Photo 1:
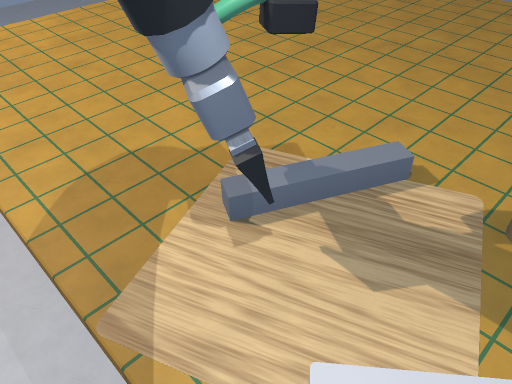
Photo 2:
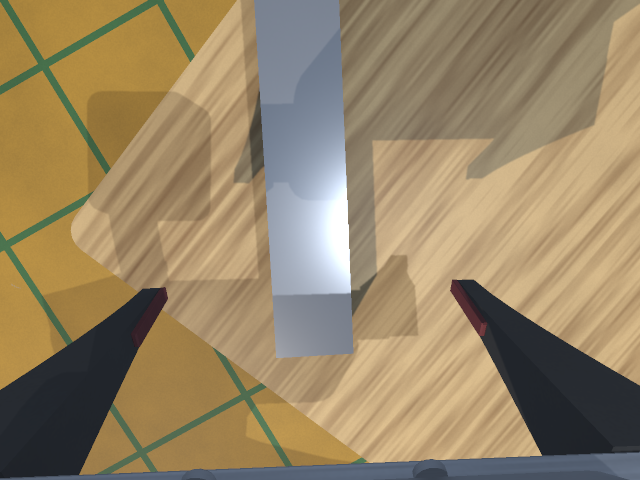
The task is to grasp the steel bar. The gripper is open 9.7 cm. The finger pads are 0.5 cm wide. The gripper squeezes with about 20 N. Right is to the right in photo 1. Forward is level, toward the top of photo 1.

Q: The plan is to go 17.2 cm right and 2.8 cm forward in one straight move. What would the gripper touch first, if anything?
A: Nothing
